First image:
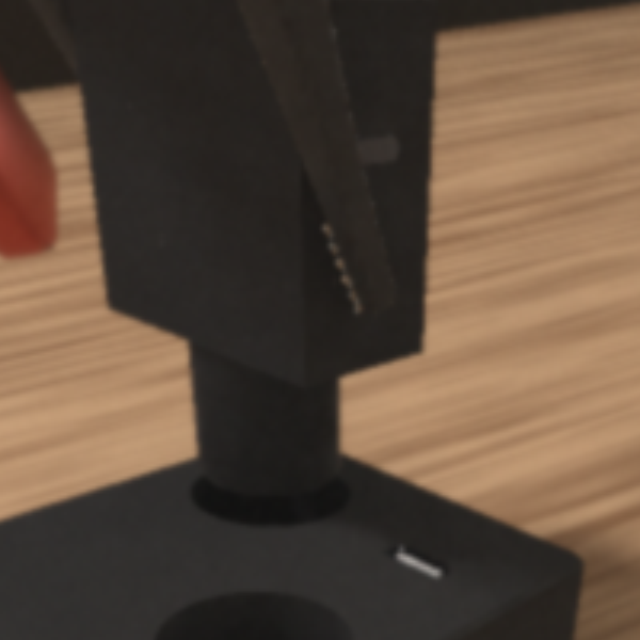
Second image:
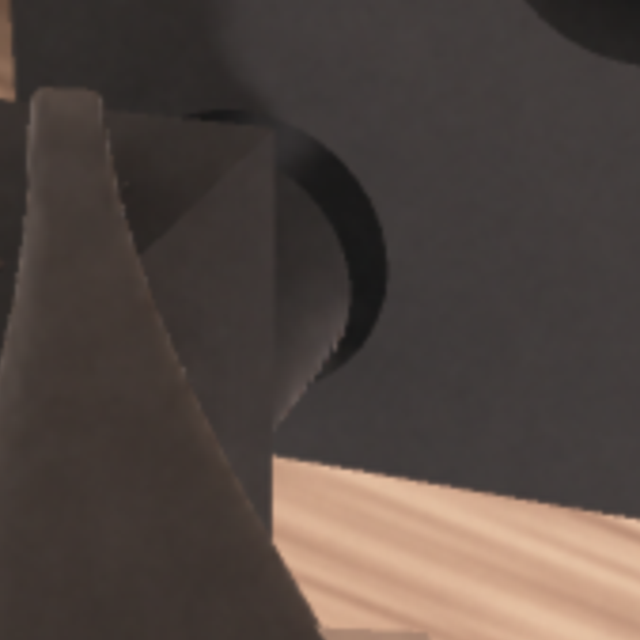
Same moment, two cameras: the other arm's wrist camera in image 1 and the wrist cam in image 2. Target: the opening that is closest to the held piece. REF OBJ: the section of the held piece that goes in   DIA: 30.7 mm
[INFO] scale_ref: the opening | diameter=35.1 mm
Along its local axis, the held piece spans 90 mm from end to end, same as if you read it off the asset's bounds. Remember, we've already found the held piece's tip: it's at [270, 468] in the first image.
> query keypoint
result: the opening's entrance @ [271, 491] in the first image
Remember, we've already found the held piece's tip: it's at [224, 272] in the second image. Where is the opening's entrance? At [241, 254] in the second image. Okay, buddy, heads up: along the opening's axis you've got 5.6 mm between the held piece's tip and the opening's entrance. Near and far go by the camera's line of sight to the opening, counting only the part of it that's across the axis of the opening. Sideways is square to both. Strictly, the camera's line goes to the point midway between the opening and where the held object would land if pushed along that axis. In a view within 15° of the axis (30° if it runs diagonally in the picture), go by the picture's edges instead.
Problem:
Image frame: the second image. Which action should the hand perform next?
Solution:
It's lined up and straight, so guide it straight in.
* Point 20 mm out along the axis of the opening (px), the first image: [267, 404]
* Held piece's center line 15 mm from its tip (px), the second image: [175, 325]
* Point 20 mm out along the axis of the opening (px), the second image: [177, 323]
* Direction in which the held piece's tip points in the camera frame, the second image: [0.41, -0.43, 0.80]
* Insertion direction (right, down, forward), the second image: [0.41, -0.43, 0.80]
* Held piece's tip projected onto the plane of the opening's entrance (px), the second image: [241, 254]
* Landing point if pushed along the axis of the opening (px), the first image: [271, 491]
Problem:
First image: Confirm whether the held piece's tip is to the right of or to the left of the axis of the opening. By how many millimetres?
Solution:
0.0 mm
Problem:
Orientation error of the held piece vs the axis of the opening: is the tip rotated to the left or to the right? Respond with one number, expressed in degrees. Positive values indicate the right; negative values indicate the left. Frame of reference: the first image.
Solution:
0
